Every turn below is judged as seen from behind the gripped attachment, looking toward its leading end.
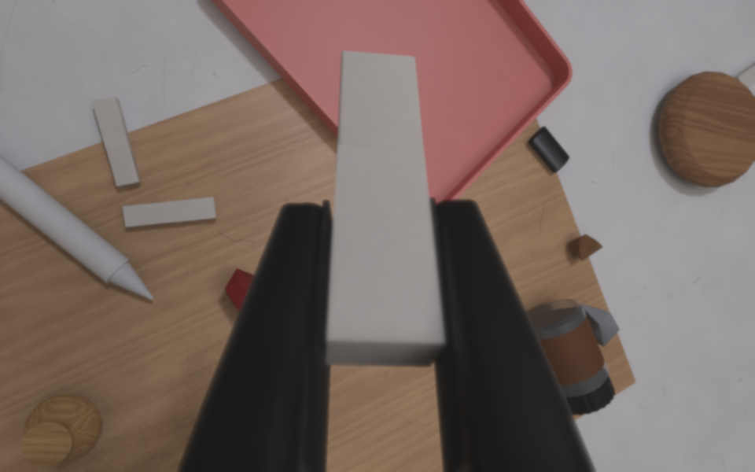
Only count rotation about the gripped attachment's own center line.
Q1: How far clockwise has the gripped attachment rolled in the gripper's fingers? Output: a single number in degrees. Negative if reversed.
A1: +7
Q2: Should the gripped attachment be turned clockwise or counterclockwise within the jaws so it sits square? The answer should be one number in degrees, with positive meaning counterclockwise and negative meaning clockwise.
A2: +7
